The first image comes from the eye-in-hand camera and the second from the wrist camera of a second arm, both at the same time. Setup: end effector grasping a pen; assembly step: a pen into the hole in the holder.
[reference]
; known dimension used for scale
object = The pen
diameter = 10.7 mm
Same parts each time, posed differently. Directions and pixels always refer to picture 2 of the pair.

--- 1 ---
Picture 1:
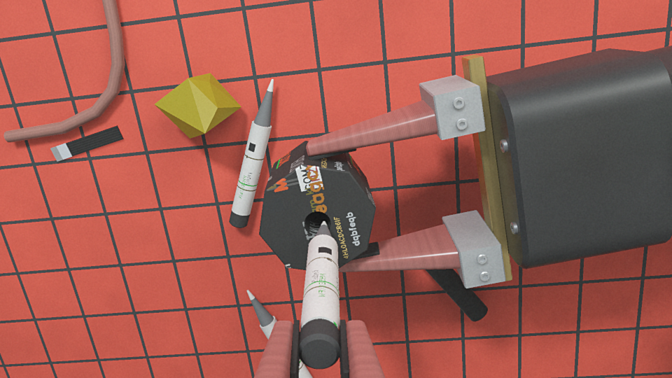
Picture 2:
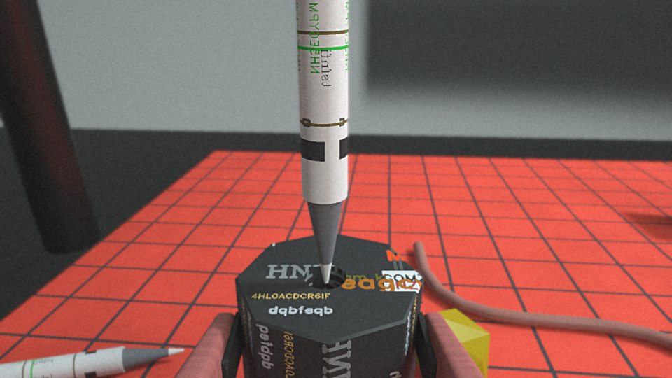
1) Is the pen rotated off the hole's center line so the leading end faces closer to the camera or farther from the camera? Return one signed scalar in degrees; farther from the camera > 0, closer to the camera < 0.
-1.5
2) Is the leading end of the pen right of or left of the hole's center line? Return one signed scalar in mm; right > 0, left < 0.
0
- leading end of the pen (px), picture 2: x=326, y=282
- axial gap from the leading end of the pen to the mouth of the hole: 0 mm

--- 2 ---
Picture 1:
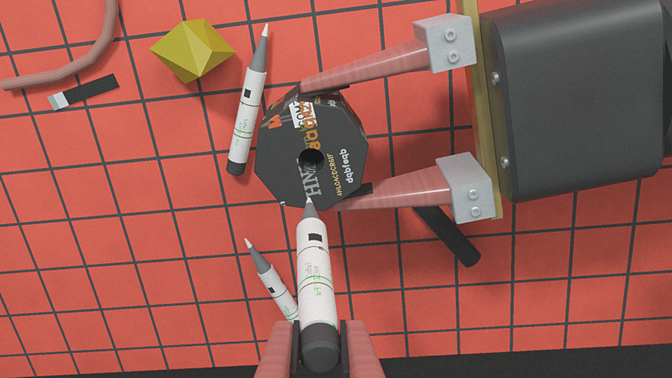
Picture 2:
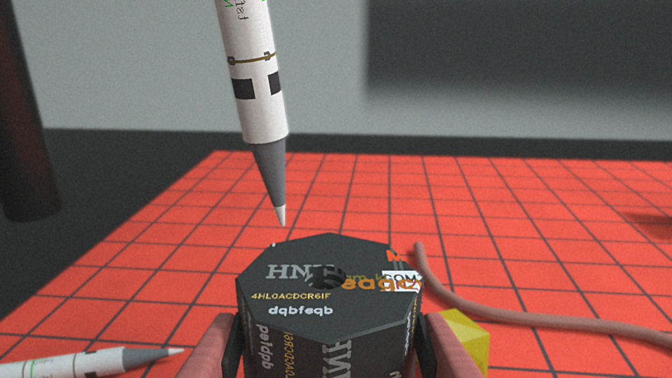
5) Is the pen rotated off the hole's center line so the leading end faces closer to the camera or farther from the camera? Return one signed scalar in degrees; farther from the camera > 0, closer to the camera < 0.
1.1
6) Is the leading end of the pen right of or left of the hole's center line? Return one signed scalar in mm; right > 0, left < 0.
-11
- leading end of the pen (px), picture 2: x=282, y=225
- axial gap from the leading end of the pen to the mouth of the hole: 14 mm

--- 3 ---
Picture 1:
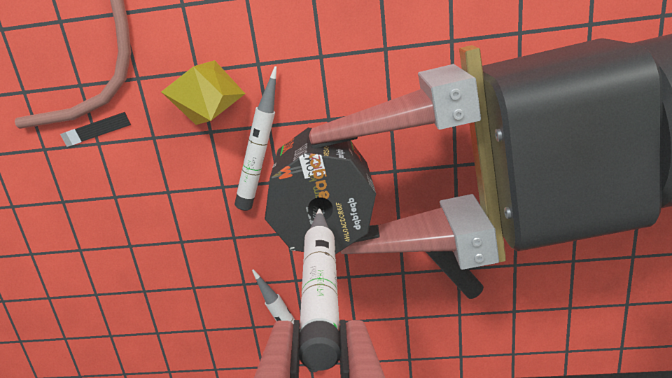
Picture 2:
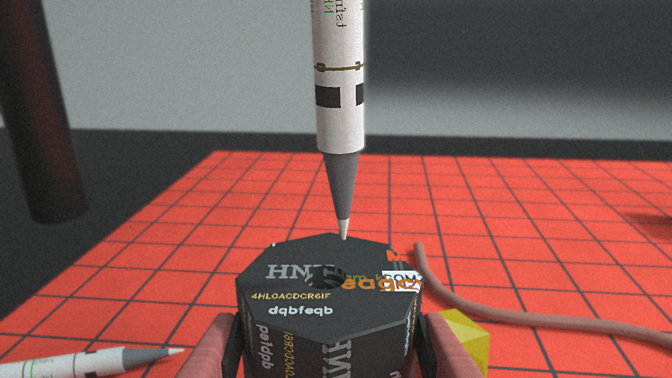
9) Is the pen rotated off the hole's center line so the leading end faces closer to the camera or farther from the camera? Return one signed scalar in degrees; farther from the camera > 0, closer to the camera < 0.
-0.4
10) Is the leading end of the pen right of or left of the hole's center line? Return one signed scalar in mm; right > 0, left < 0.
5
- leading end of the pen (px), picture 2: x=343, y=238
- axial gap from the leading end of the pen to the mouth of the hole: 12 mm
